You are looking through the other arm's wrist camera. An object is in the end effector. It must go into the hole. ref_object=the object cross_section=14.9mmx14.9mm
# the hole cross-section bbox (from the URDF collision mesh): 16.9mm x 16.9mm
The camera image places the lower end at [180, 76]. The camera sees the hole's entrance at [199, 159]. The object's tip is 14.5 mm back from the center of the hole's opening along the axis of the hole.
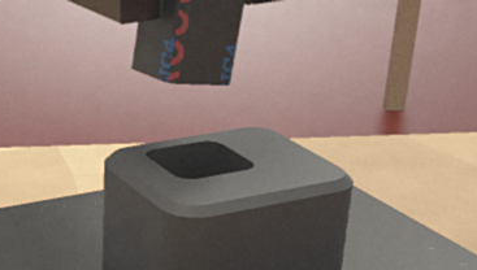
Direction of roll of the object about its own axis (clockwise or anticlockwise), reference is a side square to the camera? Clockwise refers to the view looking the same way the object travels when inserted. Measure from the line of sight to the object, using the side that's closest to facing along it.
Anticlockwise

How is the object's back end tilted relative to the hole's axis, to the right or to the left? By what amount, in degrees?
Right, 6 degrees

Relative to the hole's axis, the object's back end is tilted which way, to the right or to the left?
Right

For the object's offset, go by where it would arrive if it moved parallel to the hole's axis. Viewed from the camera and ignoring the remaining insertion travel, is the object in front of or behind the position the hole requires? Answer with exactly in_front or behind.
behind

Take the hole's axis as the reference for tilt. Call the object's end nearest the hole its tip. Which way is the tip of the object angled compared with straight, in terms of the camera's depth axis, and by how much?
Toward the camera, 8°

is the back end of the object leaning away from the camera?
yes
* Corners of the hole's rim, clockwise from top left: [139, 151], [214, 139], [261, 167], [182, 181]
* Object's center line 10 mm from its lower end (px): [188, 22]
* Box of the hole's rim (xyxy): [139, 139, 261, 181]
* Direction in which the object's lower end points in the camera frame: [-0.12, 0.92, 0.37]
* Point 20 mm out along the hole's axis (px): [205, 55]
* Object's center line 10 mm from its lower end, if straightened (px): [182, 23]
